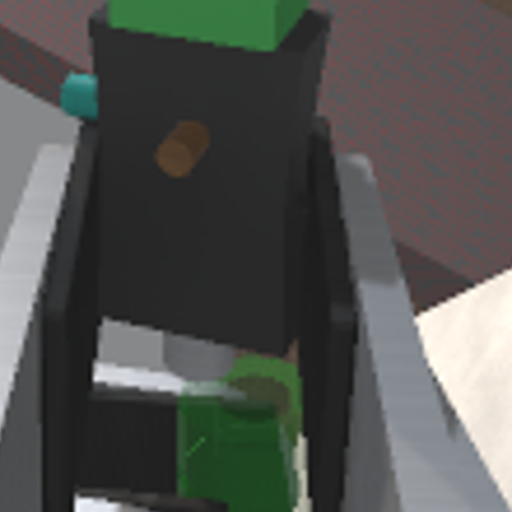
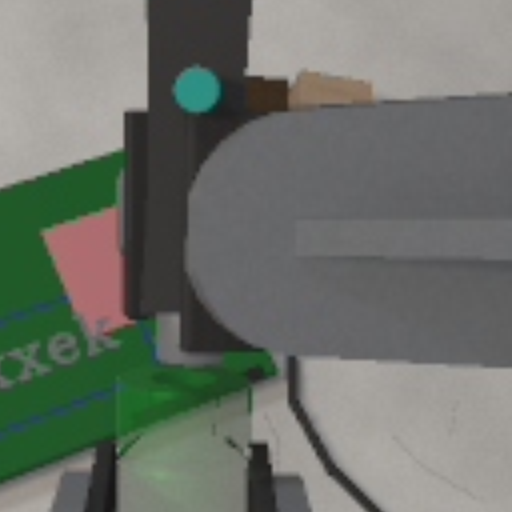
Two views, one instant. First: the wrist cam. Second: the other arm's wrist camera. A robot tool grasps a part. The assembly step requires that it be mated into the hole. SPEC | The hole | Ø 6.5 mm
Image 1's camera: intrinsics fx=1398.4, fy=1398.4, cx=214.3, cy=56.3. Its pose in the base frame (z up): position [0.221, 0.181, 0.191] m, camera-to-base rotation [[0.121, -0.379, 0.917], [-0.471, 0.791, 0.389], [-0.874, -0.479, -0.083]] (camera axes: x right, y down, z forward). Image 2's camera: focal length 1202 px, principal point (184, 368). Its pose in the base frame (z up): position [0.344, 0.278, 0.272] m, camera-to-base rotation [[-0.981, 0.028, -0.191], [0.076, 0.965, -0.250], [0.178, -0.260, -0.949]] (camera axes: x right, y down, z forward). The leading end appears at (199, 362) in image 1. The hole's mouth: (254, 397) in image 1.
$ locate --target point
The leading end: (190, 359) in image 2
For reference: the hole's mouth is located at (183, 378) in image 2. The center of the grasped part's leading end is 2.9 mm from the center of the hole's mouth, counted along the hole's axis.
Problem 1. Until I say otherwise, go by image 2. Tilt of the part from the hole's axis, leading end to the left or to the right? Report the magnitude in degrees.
0 degrees
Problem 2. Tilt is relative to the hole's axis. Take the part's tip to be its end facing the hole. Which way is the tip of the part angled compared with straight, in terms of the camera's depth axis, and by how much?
Toward the camera, 2°
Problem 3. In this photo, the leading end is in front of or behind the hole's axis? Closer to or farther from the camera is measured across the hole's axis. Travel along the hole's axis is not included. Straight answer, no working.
in front
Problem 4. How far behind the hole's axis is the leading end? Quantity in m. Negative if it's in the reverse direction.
-0.0049
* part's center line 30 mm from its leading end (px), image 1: (210, 42)
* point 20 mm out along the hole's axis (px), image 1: (259, 193)
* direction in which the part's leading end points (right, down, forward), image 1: [-0.03, 0.92, 0.40]
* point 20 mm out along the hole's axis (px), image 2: (186, 165)
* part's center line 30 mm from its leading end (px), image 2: (198, 16)
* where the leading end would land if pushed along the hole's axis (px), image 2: (189, 390)
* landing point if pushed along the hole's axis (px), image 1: (199, 390)
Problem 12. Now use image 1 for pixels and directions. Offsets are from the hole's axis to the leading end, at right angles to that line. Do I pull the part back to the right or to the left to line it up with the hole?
right
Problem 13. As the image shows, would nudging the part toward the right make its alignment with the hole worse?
No
